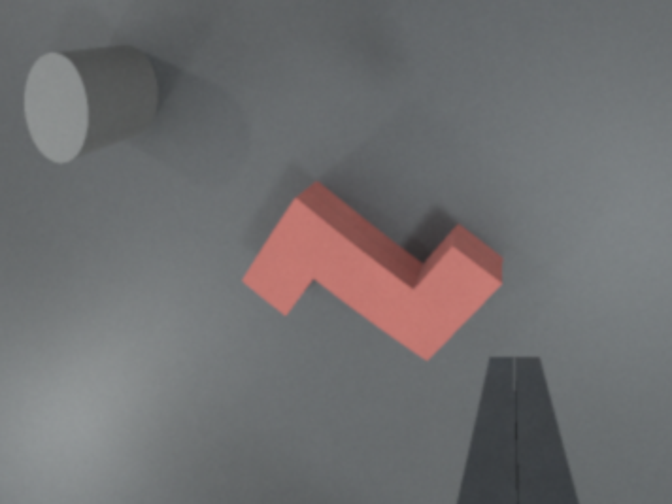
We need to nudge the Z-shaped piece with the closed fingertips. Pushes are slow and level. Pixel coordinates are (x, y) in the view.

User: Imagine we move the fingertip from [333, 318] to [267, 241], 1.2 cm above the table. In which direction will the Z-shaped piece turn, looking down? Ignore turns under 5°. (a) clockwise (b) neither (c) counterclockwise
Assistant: a
